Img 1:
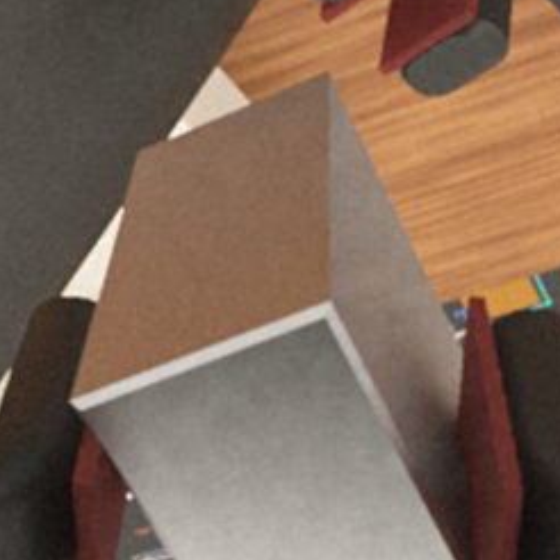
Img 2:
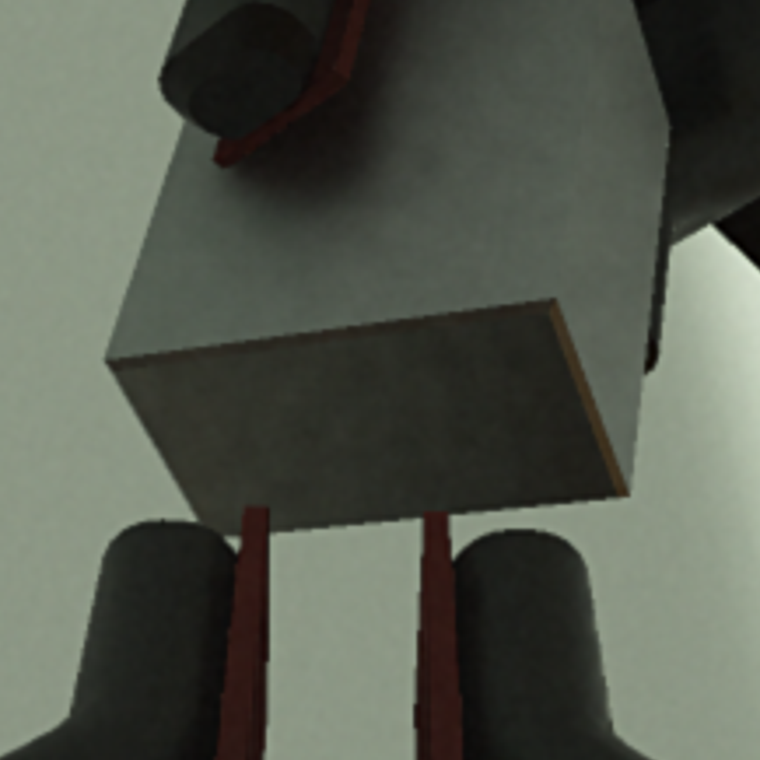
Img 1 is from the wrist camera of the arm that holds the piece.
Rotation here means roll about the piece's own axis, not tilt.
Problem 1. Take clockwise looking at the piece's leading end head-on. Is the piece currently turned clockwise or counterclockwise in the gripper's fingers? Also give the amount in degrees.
clockwise, 26°

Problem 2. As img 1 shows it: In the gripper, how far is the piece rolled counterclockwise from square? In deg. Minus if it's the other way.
+26

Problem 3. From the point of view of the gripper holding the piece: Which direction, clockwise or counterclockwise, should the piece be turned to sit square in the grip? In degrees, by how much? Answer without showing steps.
clockwise, 26°

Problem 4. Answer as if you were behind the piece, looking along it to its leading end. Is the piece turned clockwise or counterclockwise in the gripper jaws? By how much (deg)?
counterclockwise, 26°
